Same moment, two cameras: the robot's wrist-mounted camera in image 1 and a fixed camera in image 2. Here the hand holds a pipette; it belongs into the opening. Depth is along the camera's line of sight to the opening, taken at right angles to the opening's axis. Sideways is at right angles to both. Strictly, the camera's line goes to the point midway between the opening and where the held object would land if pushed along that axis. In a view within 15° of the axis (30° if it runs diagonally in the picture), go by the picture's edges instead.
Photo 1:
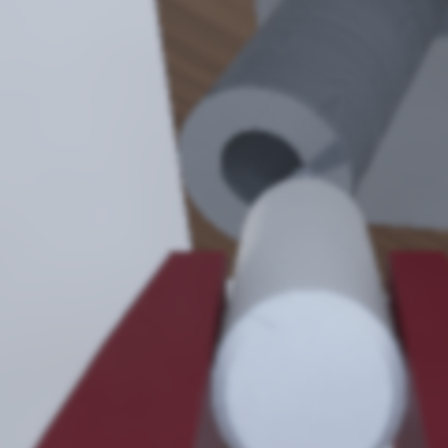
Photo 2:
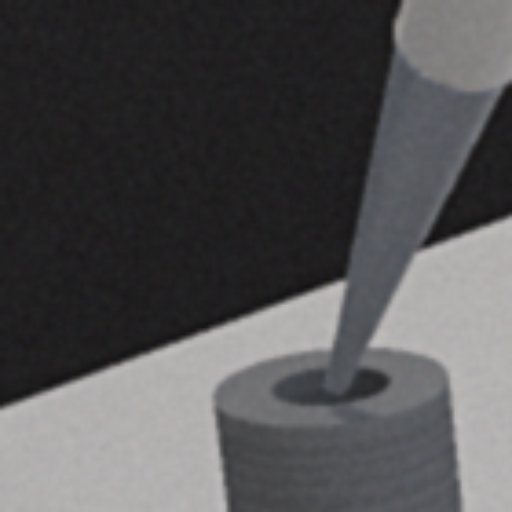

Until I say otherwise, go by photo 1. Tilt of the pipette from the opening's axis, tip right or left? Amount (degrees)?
Left, 3.7°

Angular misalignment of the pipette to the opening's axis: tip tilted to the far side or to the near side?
Far side

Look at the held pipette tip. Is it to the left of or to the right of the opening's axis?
Right

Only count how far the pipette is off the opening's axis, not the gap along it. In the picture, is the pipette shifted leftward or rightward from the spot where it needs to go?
It's shifted rightward.

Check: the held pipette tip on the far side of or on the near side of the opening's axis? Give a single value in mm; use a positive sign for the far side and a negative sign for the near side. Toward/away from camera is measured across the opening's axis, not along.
-4.5
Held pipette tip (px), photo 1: (303, 176)
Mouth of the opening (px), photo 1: (262, 170)
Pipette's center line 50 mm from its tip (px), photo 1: (305, 248)
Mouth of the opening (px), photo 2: (331, 385)
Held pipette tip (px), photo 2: (335, 387)
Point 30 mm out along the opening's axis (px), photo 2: (300, 119)
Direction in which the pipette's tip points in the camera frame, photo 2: [-0.37, 0.67, 0.64]
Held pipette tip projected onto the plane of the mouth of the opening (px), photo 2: (337, 406)
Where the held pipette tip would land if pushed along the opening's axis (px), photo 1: (308, 168)

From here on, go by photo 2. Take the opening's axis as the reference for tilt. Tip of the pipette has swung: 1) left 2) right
1

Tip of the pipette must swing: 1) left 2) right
2

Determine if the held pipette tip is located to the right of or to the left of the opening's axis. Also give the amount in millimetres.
Right, 0.4 mm
